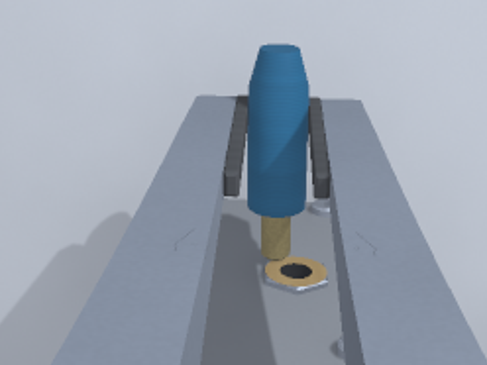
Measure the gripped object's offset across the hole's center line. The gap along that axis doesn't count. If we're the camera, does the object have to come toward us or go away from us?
toward us
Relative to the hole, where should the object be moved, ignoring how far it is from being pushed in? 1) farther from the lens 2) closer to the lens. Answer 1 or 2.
2
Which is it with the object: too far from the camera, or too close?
Too far from the camera, 5.1 mm.
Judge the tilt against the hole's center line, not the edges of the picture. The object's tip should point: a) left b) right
a
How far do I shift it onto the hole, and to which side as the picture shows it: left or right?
4.0 mm to the right
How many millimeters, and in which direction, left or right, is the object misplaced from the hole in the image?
4.0 mm, left
